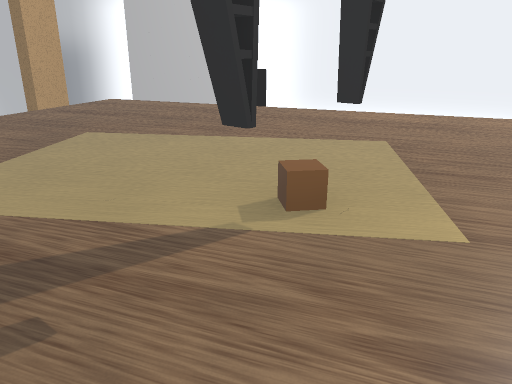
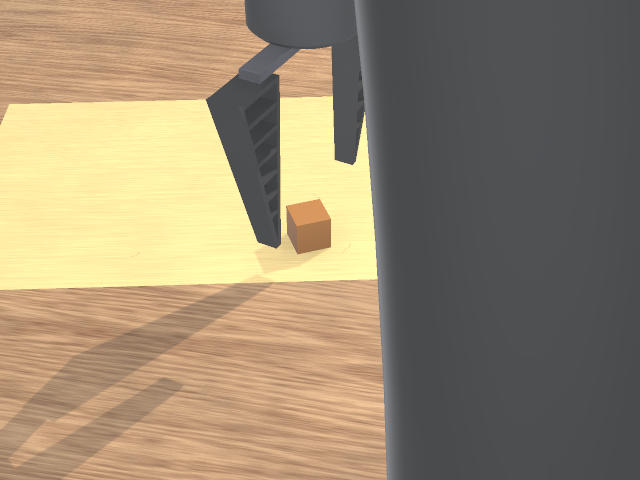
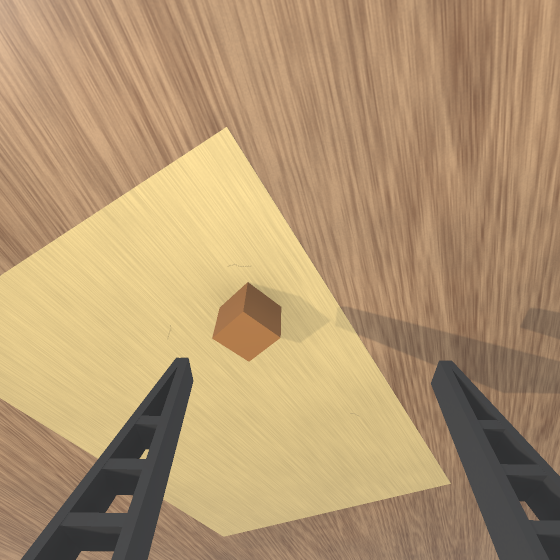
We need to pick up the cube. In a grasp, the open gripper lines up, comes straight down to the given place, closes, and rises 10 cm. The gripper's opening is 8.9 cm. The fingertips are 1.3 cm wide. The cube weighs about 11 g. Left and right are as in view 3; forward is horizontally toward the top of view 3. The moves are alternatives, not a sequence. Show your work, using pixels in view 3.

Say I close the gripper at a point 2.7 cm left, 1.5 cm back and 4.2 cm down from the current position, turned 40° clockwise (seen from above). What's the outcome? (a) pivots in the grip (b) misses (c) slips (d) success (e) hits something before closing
Open fingertips: [169, 274] and [317, 363]
Their height above the table: 1.5 cm
Way in: clear.
The fingers overlap it by 0.8 cm from their tips.
Width at the pads: 2.3 cm
Once gripped, the pads press on it head-on.
Weight: about 11 g
Center of mass: [248, 321], 0.2 cm horizontally from the middle of where it's gripped
The pads can hold that.
Answer: d

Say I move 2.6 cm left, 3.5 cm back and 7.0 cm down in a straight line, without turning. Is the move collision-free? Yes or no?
Path of the gripper's tip: [312, 370] to [257, 317]
Height above the table: 5.7 cm to -1.3 cm
After 6.9 cm, a finger hits the table at [179, 332].
Answer: No
